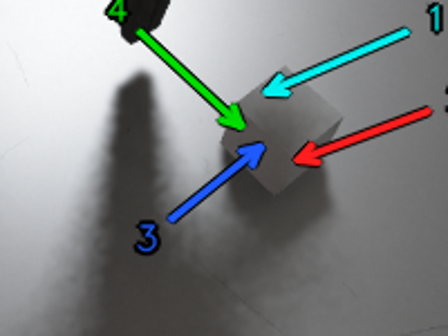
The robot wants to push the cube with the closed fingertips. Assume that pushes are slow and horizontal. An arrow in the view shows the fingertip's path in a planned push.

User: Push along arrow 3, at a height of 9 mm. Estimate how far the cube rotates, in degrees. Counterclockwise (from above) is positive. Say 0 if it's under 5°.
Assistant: 0

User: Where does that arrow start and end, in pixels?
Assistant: From [171, 219] to [260, 147]
